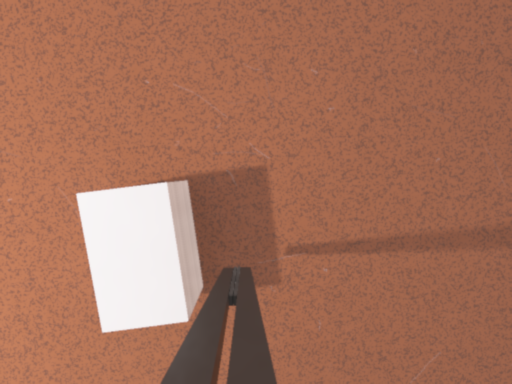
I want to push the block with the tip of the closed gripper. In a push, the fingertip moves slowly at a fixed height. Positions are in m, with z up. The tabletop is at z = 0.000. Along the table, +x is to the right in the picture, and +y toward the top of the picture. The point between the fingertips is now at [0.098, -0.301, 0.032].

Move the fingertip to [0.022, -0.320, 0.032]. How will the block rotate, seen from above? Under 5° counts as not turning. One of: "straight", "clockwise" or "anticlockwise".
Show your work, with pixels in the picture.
The push goes from [237, 270] to [128, 298].
In the picture, it goes mostly left.
The center of mass is at [149, 247]. Projected to the push's height, it's at [144, 251].
The push's line passes below the center of mass.
Pushing left, below the center of mass, turns it clockwise.
Answer: clockwise

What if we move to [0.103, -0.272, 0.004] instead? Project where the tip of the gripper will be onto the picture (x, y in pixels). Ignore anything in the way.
[245, 220]

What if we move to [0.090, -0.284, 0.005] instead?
[229, 235]

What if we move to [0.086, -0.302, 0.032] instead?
[220, 272]
